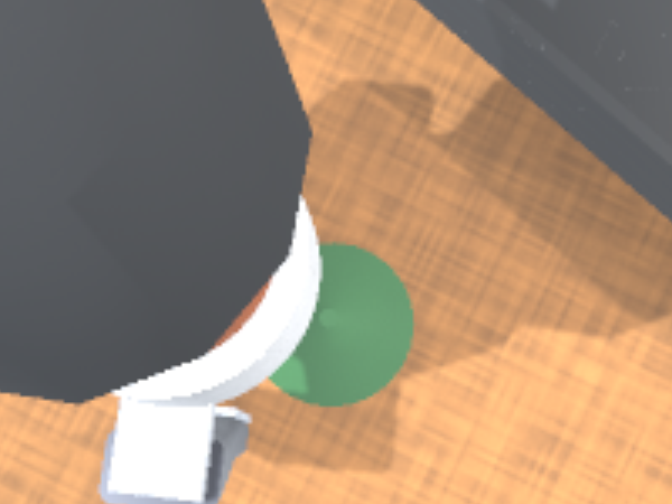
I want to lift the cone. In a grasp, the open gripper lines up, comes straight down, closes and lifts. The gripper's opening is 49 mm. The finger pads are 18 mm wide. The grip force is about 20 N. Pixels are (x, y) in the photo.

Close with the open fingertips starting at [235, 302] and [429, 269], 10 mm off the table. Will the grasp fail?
Yes
